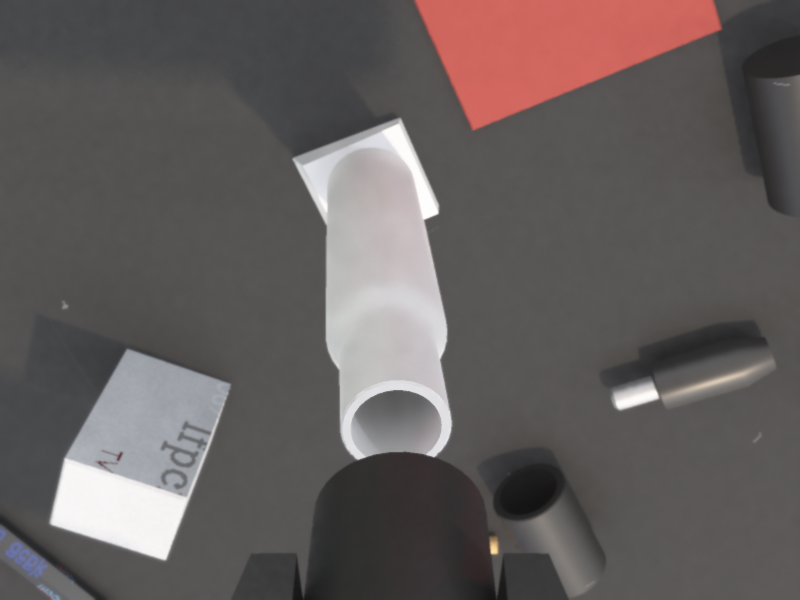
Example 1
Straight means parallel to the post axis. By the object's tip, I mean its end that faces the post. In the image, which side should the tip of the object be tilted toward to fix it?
Left

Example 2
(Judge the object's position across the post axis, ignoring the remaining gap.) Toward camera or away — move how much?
2.1 mm away from the camera.

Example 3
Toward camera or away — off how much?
2.1 mm toward the camera.

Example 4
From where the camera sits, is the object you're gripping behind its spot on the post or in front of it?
In front

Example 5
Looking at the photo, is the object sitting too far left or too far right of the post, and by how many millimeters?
Too far left, 0.6 mm

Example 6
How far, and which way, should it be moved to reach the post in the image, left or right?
0.6 mm right

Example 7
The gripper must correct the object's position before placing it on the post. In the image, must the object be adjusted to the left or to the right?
To the right
